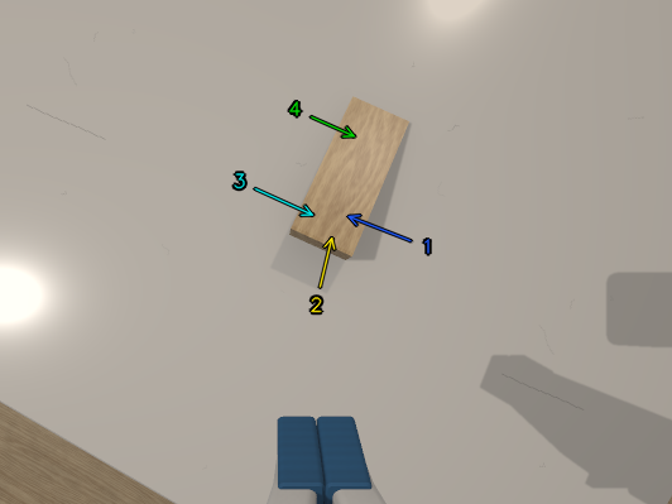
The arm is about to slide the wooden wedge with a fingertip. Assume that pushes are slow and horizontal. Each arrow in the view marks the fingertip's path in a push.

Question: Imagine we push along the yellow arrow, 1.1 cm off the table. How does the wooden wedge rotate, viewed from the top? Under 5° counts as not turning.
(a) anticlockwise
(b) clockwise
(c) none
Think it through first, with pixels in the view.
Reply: The push goes from (320, 287) to (331, 238).
In the view, it goes mostly up.
The center of mass is at (342, 193).
The push's line passes through the center of mass.
Pushing up, through the center of mass, slides it with almost no turn.
Answer: c
